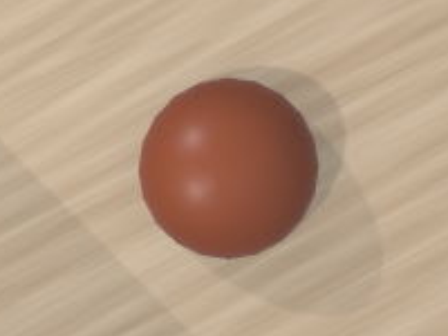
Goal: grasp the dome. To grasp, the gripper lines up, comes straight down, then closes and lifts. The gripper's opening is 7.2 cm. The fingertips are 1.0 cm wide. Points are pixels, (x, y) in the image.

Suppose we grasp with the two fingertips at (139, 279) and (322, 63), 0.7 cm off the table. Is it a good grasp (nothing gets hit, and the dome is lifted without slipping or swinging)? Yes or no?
Yes
